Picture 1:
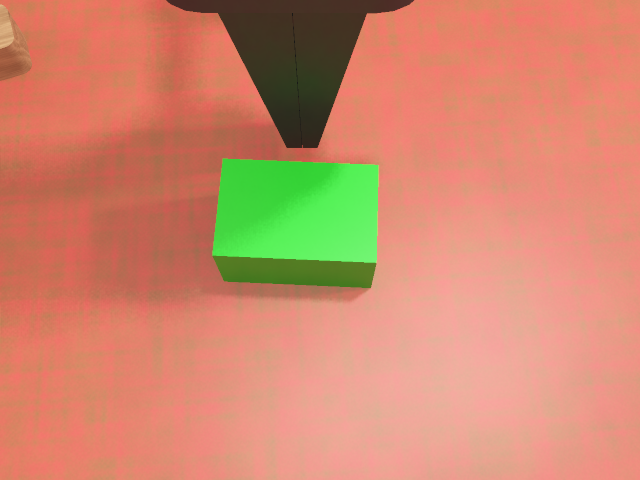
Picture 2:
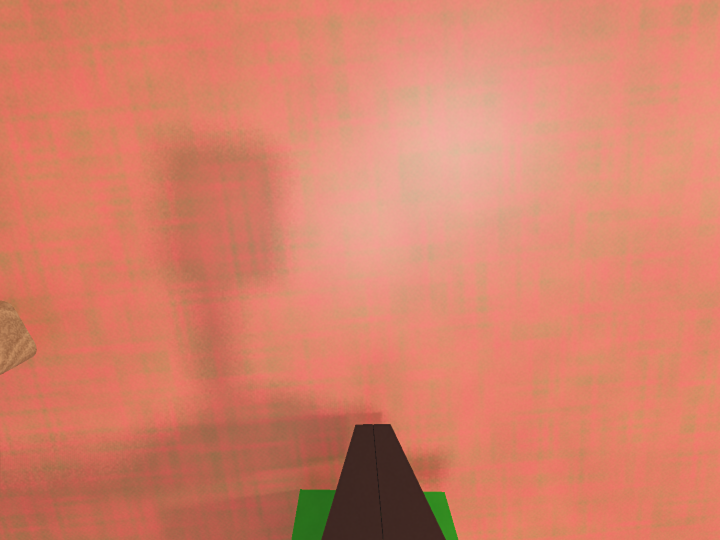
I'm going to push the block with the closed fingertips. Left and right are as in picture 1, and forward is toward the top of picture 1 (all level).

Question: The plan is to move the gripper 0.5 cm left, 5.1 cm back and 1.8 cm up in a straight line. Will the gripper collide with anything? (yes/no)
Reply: yes
